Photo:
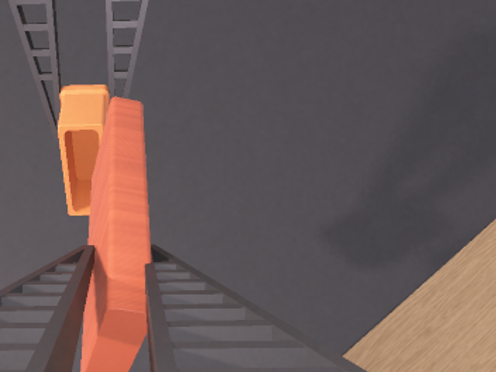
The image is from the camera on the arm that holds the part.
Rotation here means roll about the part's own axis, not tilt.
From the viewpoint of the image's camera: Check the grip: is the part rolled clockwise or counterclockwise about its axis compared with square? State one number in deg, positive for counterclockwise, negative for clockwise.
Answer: -15
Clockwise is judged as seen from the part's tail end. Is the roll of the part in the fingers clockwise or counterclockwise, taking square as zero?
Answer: clockwise
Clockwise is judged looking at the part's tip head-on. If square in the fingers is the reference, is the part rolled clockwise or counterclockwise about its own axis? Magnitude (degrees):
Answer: 15° counterclockwise
